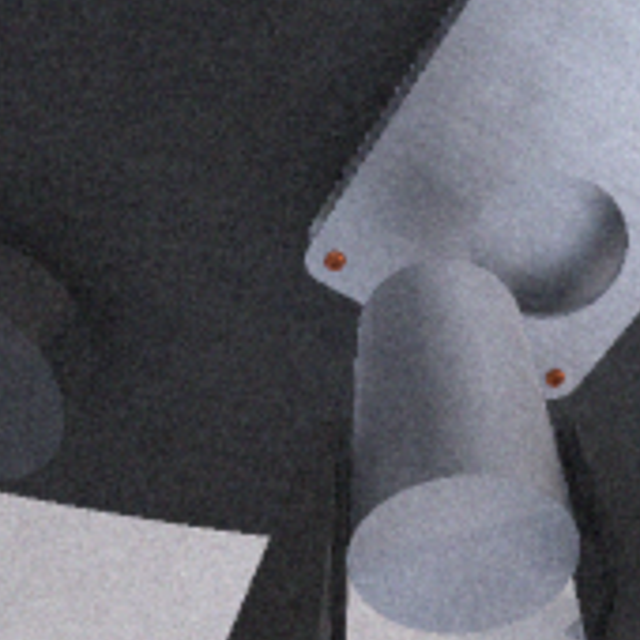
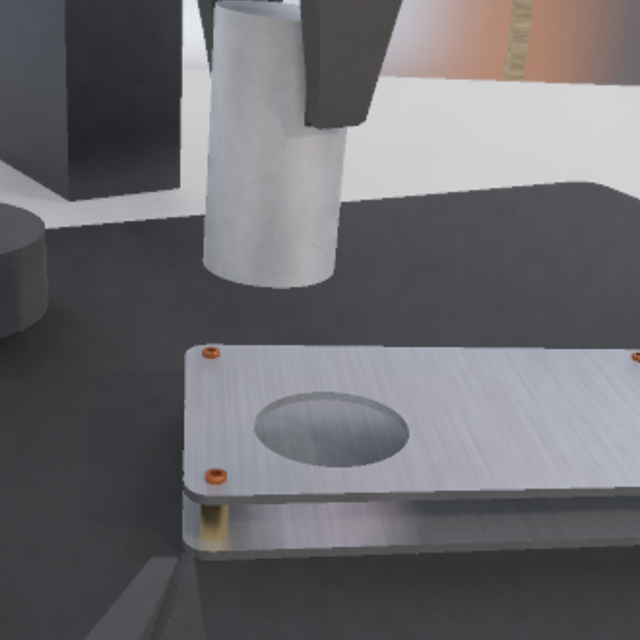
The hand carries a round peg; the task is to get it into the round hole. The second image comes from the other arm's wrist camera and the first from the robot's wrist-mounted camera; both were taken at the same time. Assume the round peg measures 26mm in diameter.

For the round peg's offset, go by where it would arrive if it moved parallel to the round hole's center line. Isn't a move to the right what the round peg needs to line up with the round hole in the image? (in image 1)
Yes
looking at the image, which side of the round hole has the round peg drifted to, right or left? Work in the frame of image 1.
left
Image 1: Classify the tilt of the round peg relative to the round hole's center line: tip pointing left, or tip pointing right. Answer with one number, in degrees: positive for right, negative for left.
0
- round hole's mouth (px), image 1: [549, 249]
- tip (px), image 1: [440, 332]
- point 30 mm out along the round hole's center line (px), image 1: [581, 335]
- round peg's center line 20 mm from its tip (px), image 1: [448, 406]
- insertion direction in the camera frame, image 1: [0.01, -0.43, 0.90]
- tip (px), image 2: [269, 264]
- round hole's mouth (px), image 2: [332, 427]
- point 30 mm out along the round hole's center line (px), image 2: [343, 286]
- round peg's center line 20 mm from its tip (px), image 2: [276, 167]
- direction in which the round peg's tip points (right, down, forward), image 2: [-0.13, 0.93, 0.36]
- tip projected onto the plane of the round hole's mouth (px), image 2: [262, 385]
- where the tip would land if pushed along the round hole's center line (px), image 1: [431, 254]
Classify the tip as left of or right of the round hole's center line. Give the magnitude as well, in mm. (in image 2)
15 mm left
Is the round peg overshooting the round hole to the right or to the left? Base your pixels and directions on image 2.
left
